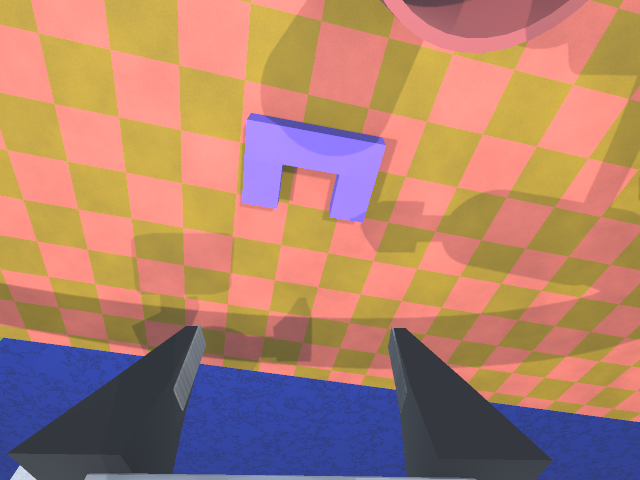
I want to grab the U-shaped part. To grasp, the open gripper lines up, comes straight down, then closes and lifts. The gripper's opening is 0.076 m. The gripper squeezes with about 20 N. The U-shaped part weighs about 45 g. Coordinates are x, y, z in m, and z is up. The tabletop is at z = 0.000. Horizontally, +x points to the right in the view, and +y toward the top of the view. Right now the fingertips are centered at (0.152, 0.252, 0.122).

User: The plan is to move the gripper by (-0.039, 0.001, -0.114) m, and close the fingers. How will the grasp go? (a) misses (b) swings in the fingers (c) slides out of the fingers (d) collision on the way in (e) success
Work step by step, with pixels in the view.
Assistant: Open fingertips: (195, 200) and (305, 201)
Their height above the table: 0.008 m
Way in: clear.
The fingers overlap it by 0.006 m from their tips.
Width at the pads: 0.024 m
Once gripped, the pads press on it about 5° from head-on.
Weight: about 45 g
Center of mass: (311, 165), 0.041 m horizontally from the middle of where it's gripped
The pads can hold that.
Answer: e
